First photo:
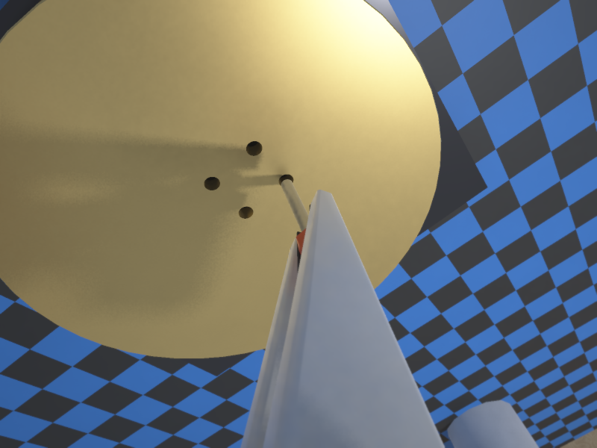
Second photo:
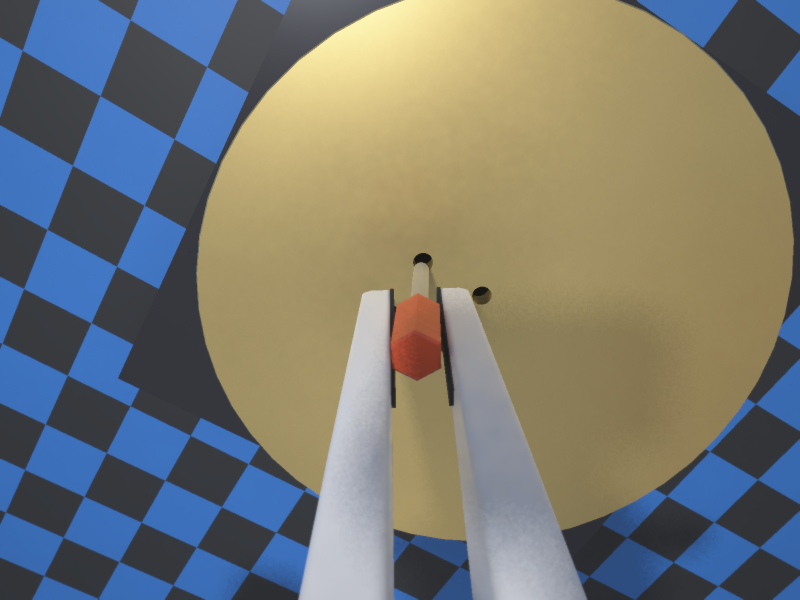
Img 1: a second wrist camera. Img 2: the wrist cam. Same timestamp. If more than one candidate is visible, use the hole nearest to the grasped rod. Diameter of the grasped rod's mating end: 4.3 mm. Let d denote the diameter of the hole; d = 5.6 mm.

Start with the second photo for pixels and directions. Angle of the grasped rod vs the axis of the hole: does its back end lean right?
no

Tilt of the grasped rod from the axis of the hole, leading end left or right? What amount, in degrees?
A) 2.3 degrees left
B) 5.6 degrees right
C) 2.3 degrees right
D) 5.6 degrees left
C

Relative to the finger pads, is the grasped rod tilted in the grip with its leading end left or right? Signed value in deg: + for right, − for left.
+3.5

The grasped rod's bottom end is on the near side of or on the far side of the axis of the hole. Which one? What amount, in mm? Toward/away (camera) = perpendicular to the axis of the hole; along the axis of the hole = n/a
0.9 mm to the far side

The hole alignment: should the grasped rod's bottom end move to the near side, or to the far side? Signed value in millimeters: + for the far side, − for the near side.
-0.9
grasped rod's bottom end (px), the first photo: (286, 184)
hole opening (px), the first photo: (286, 180)
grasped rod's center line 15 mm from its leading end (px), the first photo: (297, 206)
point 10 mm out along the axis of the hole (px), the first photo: (292, 195)
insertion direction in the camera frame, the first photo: [-0.24, -0.60, 0.77]
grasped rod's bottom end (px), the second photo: (421, 270)
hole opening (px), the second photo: (423, 262)
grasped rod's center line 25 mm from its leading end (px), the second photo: (419, 302)
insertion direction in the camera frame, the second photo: [0.01, -0.36, 0.93]
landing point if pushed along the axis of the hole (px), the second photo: (420, 265)
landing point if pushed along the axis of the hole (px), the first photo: (284, 178)

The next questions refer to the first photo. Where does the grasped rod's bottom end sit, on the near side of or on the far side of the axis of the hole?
near side

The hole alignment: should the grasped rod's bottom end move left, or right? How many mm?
0.3 mm right
